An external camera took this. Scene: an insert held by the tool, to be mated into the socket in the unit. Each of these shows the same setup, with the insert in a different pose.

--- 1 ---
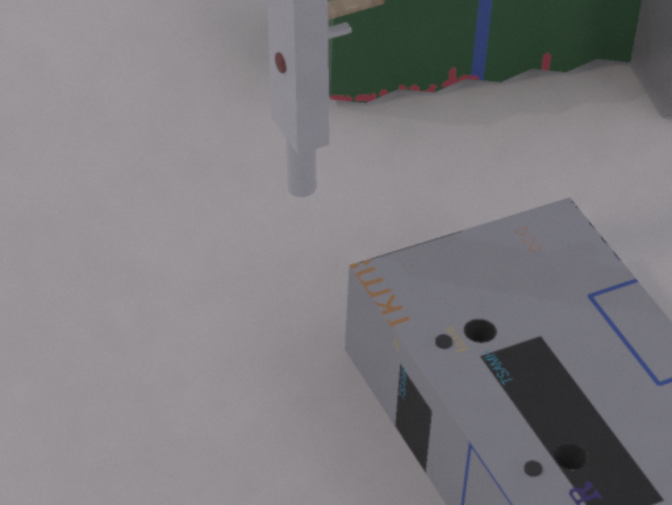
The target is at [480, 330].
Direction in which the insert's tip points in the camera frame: [-0.02, 0.69, 0.73]

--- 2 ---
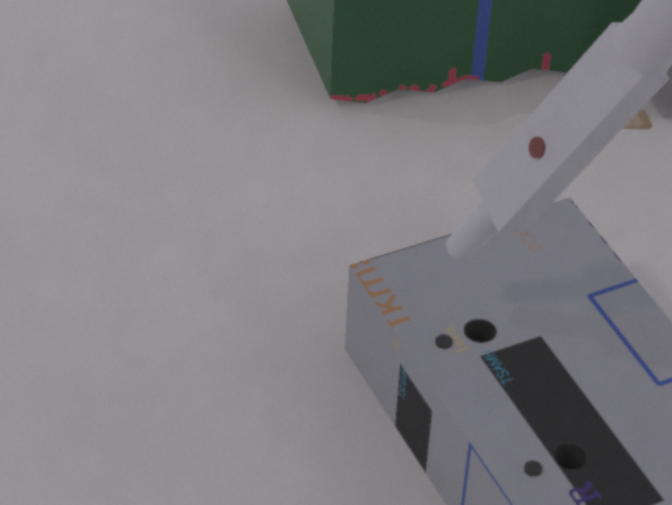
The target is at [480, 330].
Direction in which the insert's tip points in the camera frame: [-0.50, 0.53, 0.68]

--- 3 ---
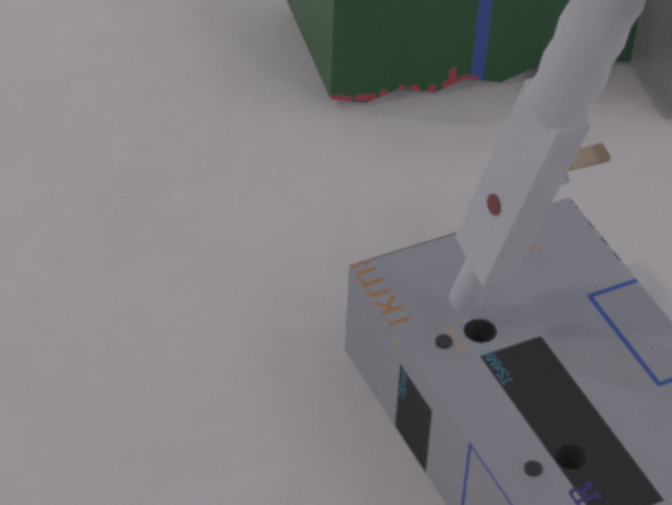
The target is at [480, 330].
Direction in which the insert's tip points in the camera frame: [-0.24, 0.53, 0.81]

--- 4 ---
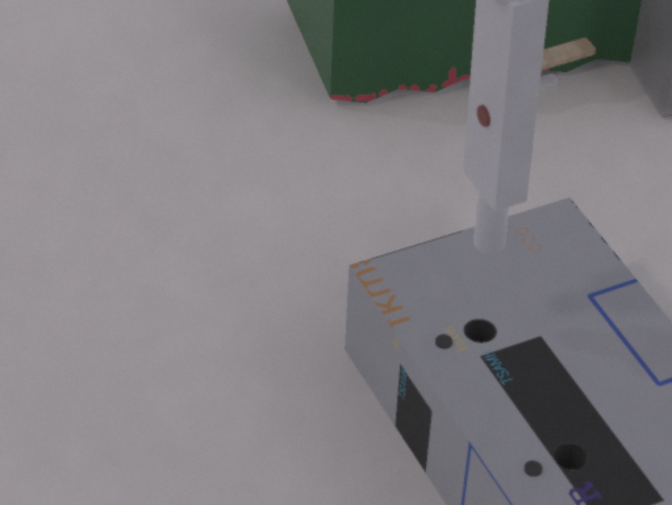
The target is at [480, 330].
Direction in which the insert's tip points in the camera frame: [-0.03, 0.68, 0.73]

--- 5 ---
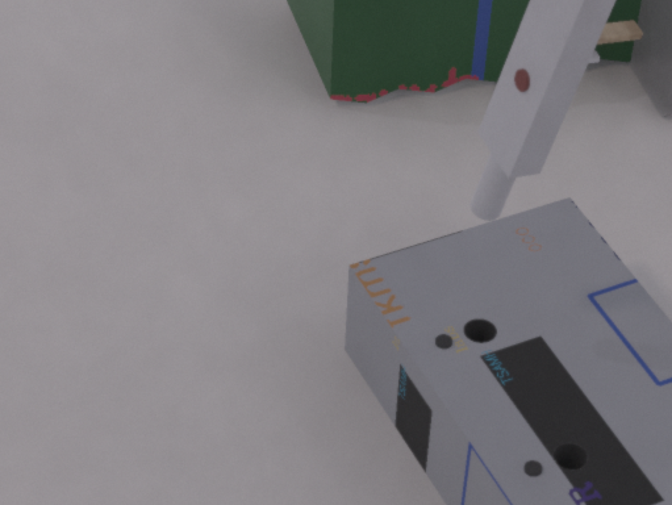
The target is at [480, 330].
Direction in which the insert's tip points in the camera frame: [-0.26, 0.64, 0.72]
